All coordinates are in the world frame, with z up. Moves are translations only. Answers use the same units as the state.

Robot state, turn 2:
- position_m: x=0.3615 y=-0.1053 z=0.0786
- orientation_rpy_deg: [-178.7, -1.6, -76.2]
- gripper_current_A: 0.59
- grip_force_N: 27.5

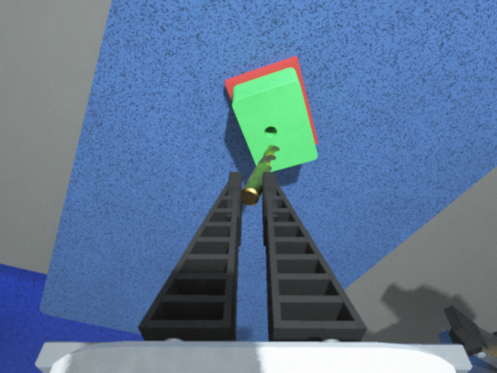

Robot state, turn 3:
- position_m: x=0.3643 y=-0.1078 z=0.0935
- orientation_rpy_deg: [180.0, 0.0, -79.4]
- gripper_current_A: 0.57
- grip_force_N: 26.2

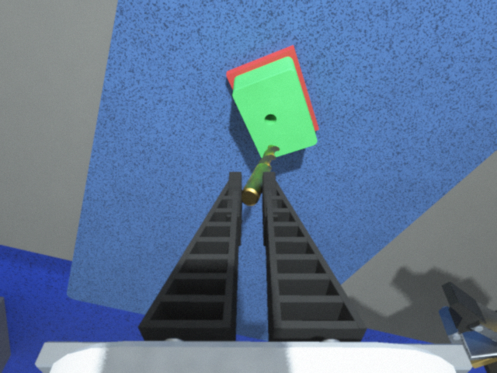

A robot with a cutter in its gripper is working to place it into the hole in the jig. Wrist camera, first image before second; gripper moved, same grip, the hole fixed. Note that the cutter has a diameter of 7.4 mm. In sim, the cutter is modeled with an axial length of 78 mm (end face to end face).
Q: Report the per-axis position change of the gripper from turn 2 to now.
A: x=0.0028 y=-0.0025 z=0.0149
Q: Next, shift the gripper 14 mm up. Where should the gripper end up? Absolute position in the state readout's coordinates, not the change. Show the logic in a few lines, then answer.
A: Now at x=0.3643 y=-0.1078 z=0.0935
Move by x=0.0000 y=0.0000 z=0.0140
x: 0.3643 + 0.0000 = 0.3643
y: -0.1078 + 0.0000 = -0.1078
z: 0.0935 + 0.0140 = 0.1075
=> x=0.3643 y=-0.1078 z=0.1075
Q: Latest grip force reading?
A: 26.2 N
